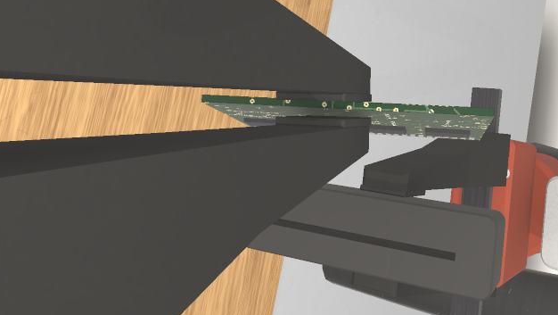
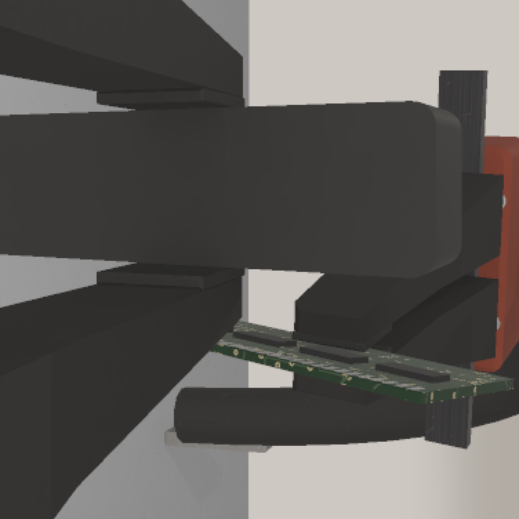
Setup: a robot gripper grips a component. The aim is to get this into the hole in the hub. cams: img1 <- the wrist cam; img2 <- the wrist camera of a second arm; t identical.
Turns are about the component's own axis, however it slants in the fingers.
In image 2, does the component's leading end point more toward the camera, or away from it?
Toward

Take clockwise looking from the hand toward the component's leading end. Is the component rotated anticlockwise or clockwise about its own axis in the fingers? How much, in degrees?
Clockwise, 1°
